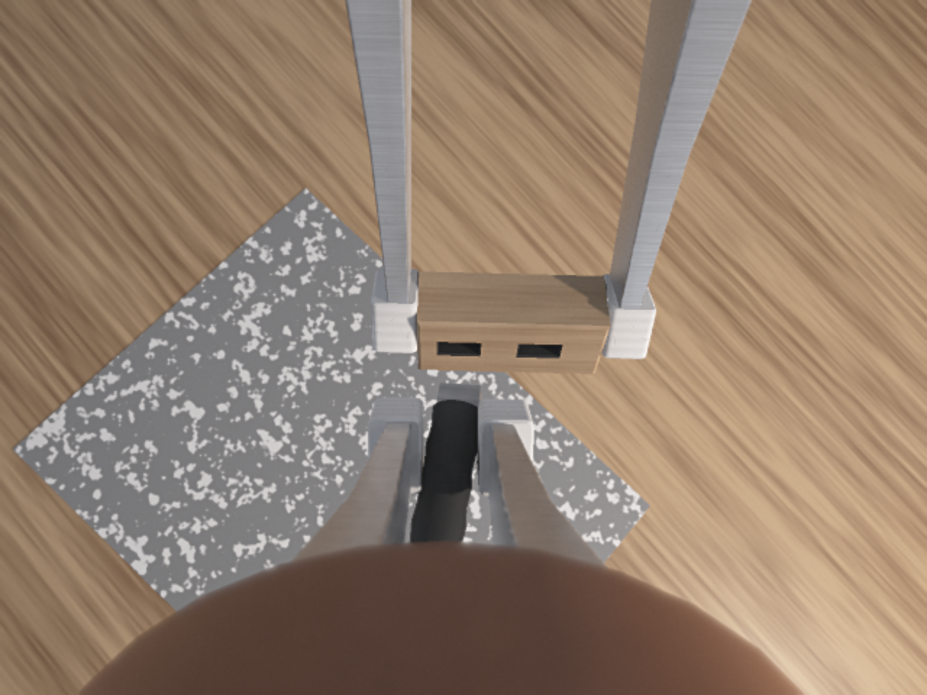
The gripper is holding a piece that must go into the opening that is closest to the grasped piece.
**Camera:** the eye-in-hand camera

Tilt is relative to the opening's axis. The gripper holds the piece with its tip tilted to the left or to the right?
The tip is tilted to the right.
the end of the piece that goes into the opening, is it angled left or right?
right
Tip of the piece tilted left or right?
Right
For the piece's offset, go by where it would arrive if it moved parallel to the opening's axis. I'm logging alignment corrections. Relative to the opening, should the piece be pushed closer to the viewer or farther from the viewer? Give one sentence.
It should be pushed farther from the viewer.
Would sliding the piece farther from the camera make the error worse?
No
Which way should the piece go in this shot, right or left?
It should go left.
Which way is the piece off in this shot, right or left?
It's off to the right.
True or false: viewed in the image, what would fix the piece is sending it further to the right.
False
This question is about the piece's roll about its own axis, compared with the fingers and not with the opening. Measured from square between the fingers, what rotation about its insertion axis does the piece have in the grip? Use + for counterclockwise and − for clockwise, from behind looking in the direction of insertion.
6.0°
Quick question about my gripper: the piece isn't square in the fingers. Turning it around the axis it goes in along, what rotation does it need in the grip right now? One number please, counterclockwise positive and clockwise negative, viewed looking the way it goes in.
-6.0°
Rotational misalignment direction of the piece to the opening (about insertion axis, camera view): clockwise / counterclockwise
counterclockwise
